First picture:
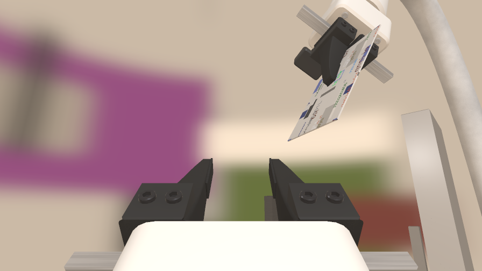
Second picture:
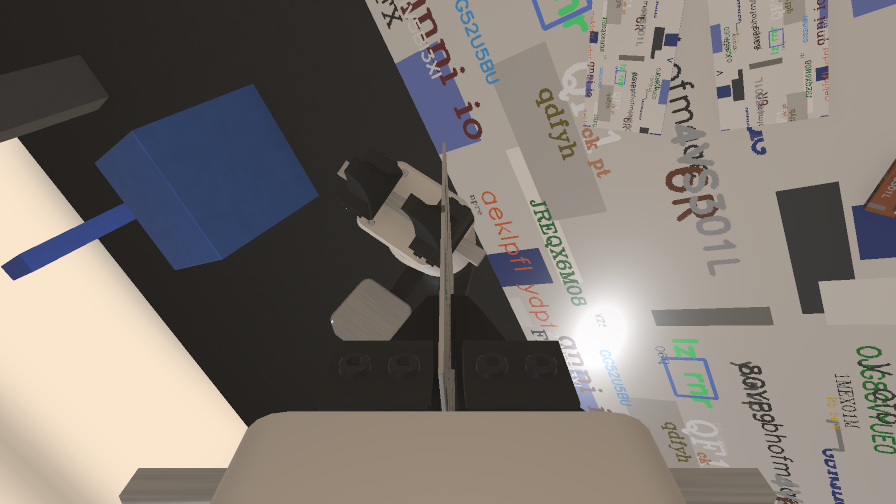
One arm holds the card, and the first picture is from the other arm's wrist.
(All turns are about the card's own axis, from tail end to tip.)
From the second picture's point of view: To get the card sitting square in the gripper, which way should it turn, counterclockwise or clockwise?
clockwise
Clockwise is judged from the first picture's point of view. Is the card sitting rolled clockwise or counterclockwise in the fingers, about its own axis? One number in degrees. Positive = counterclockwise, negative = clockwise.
-3
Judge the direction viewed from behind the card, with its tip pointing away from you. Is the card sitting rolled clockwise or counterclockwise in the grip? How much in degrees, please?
counterclockwise, 3 degrees
